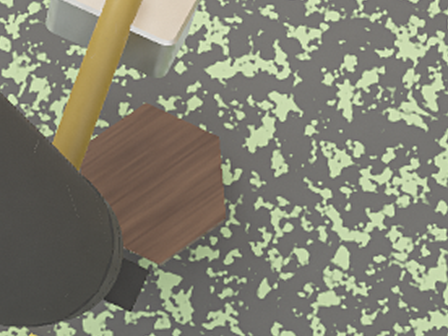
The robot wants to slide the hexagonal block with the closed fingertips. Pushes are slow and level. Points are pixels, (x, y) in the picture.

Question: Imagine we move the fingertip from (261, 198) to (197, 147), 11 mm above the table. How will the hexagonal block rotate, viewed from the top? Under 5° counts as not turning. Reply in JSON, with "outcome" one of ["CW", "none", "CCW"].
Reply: {"outcome": "CCW"}
